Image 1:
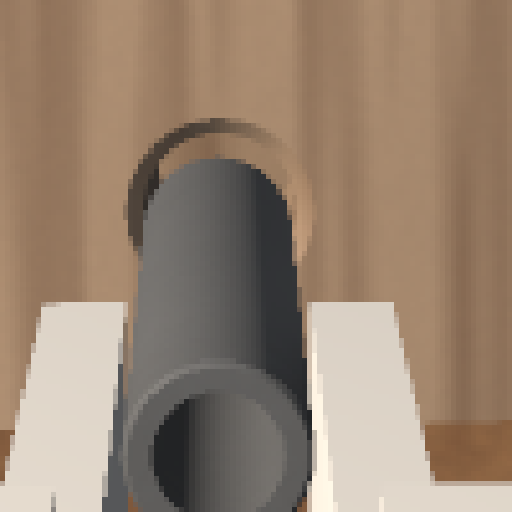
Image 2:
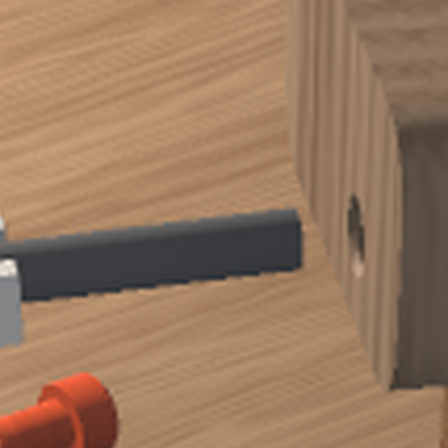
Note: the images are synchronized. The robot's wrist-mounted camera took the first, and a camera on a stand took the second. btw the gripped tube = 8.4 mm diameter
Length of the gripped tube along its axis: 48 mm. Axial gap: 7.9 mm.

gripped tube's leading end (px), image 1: (217, 229)
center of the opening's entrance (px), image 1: (220, 211)
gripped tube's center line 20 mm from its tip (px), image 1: (218, 308)
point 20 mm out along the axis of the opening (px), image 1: (214, 270)
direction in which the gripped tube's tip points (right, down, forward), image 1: [-0.01, -0.19, 0.98]
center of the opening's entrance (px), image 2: (356, 235)
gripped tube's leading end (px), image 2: (298, 238)
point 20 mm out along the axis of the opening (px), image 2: (208, 246)
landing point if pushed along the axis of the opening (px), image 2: (356, 234)
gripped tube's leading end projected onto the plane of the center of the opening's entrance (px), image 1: (219, 208)
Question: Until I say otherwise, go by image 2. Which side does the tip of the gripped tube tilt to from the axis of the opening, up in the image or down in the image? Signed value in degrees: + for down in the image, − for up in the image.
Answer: -2
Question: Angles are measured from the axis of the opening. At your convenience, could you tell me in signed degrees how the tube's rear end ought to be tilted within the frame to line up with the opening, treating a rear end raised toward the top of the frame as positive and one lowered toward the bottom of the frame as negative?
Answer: +2°
